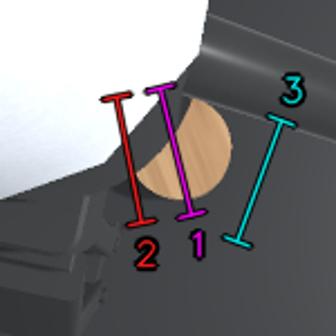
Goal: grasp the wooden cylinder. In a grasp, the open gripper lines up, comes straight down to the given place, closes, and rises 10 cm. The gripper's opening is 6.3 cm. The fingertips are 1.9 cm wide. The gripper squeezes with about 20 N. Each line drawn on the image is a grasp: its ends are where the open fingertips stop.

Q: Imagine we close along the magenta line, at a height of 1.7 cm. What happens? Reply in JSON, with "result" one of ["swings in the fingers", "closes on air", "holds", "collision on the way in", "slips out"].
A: {"result": "holds"}
